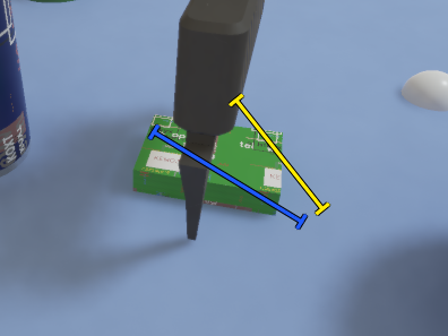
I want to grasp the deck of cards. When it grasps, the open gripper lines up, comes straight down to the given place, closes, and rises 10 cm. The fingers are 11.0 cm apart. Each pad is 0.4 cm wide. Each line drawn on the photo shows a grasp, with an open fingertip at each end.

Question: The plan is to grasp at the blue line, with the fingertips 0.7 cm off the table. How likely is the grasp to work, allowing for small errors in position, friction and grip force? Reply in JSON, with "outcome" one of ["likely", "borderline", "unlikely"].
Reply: {"outcome": "unlikely"}
